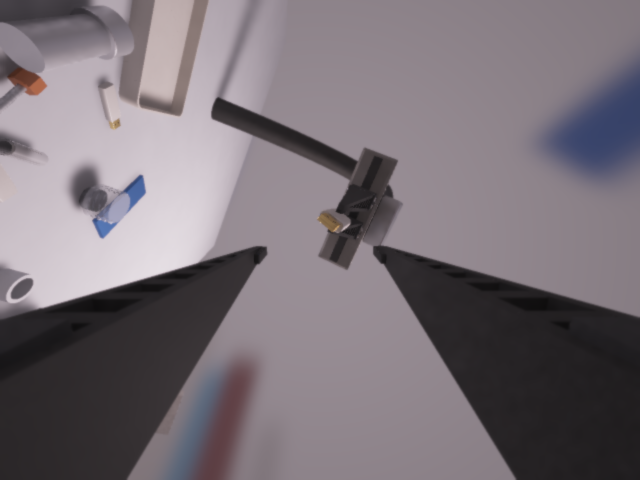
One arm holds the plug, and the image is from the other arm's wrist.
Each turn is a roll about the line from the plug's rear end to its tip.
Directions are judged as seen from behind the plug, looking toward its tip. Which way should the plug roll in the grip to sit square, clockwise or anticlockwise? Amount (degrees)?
15 deg clockwise
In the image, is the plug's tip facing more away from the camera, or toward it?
Toward
